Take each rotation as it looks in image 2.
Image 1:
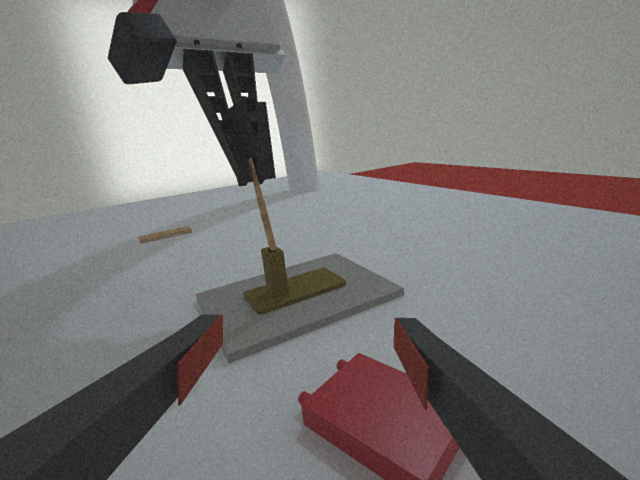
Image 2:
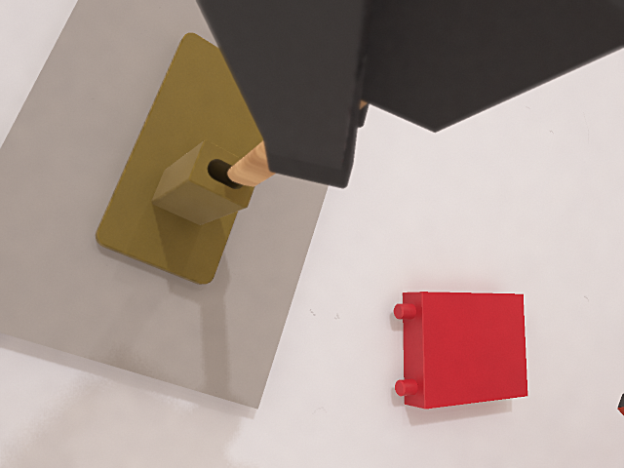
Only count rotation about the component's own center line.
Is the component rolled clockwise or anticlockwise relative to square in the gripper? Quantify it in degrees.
anticlockwise, 5°
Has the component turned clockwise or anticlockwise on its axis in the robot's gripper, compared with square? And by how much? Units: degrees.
anticlockwise, 5°
